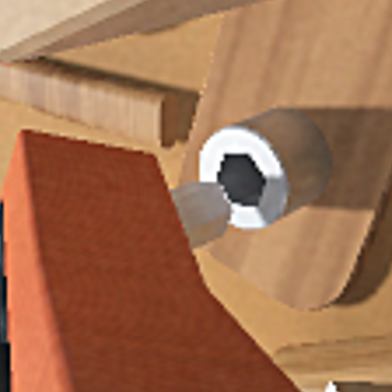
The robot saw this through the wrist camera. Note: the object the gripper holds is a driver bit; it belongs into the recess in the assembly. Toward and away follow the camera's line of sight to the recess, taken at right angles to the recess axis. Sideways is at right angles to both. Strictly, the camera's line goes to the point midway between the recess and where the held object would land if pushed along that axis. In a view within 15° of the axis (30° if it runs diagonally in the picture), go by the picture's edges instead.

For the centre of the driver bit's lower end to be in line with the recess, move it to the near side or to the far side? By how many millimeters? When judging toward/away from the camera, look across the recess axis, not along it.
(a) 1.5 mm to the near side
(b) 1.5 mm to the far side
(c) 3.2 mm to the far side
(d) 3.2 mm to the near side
d

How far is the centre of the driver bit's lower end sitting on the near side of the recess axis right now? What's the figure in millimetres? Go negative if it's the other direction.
-3.2

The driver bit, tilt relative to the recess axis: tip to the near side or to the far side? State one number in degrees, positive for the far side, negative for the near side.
+4
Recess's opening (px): (240,179)
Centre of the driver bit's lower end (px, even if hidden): (210,207)
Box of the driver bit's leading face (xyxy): [189, 184, 231, 230]
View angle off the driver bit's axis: 39°
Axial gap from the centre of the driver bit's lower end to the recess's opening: 4.6 mm
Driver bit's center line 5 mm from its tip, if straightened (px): (186,218)
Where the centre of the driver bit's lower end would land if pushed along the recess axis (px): (230,198)
